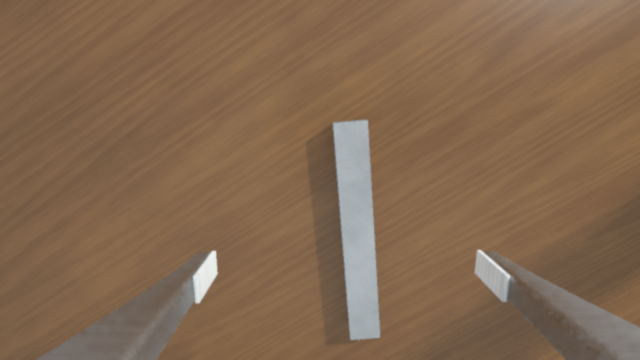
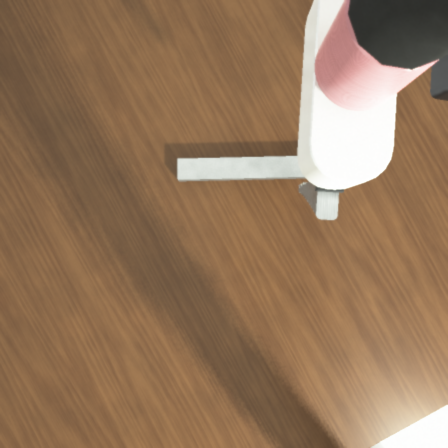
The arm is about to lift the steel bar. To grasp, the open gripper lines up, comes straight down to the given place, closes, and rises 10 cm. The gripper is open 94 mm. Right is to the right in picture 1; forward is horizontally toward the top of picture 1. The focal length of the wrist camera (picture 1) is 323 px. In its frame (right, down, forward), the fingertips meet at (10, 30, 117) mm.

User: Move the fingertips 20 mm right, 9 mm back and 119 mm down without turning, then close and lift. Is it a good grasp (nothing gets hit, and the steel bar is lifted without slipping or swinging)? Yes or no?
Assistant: Yes

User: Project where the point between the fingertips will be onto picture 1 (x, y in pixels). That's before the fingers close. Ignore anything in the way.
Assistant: (359, 198)

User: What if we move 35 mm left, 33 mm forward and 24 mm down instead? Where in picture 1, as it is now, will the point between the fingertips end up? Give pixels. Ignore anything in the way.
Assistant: (258, 161)

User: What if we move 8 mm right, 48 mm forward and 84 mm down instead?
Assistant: (348, 119)
